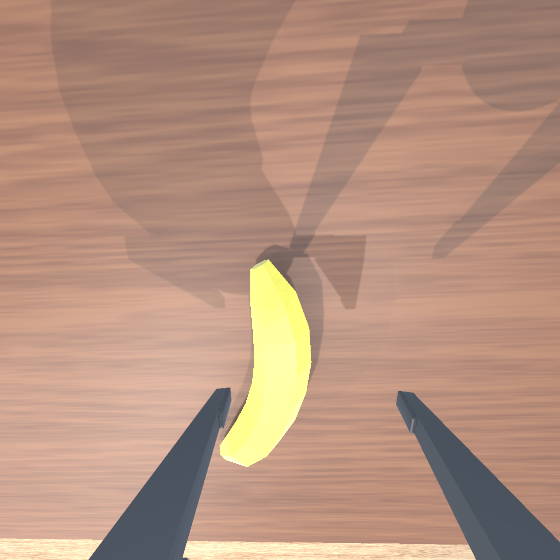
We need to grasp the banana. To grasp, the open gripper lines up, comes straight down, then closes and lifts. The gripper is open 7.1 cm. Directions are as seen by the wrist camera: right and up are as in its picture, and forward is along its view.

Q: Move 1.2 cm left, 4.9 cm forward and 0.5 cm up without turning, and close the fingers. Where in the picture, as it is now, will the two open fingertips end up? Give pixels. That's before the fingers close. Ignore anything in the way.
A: (225, 351) and (341, 353)

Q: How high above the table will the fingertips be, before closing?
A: 0.8 cm

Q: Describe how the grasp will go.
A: It's held firmly, and lifts cleanly.
